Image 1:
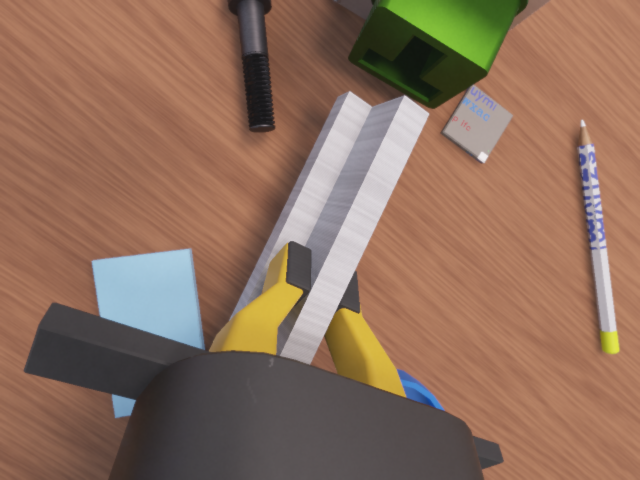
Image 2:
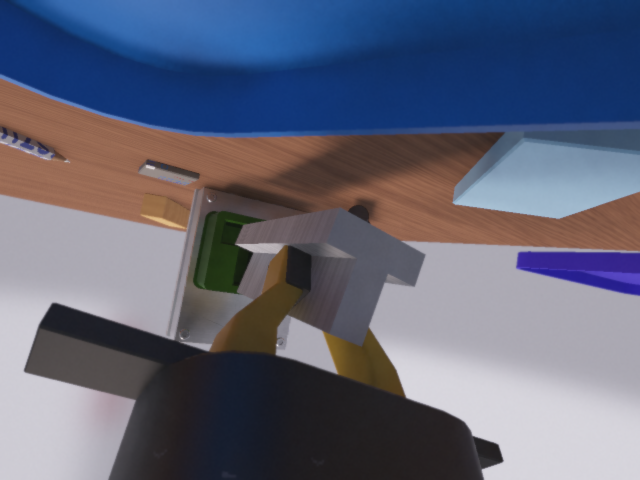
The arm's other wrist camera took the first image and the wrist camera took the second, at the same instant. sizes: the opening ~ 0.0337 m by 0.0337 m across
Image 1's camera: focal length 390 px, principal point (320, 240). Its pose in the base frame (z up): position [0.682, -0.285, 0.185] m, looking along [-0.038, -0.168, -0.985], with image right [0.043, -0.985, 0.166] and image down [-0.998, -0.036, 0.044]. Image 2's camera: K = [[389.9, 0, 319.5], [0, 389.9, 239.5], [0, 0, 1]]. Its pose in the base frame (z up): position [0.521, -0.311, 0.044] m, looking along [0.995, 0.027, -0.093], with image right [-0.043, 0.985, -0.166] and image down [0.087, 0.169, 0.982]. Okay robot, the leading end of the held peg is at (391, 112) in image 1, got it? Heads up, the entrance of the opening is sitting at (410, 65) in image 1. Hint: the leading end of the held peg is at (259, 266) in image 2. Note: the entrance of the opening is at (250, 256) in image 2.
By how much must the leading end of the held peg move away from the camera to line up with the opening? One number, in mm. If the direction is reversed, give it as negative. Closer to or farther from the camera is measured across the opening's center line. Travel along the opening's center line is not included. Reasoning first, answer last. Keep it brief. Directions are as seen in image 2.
Image 2: leading end at (259, 266), opening at (250, 256)
Image 1: leading end at (391, 112), opening at (410, 65)
Let g be the gap along the axis, d the offset away from image 2's camera, and s the offset downward in image 2
s ≈ 5.0 mm
In image 2 it looks 5.2 mm out along the axis: 0.27 g + 0.96 d - 0.04 s = 5.2
In image 1 it looks 16.7 mm out along the axis: 0.88 g - 0.07 d - 0.47 s = 16.7
Solving: g = 21.6 mm, d = -0.5 mm
Final answer: 0.5
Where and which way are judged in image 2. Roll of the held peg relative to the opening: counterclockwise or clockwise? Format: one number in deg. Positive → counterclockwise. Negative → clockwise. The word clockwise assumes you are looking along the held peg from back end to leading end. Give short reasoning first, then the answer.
Across its leading end, its midline runs from (246, 296) to (271, 238)
Matched to the opening, that would run from (253, 297) to (264, 235)
So it's rolled about 13° clockwise
Final answer: -13
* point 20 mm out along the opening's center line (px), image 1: (387, 112)
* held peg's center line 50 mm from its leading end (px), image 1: (332, 233)
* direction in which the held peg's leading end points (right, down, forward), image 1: [0.43, -0.90, 0.03]
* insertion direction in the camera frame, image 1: [0.43, -0.90, 0.03]
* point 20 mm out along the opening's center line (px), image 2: (260, 257)
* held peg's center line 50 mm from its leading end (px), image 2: (295, 272)
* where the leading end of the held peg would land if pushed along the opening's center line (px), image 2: (248, 264)
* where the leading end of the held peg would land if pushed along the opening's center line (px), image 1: (415, 60)
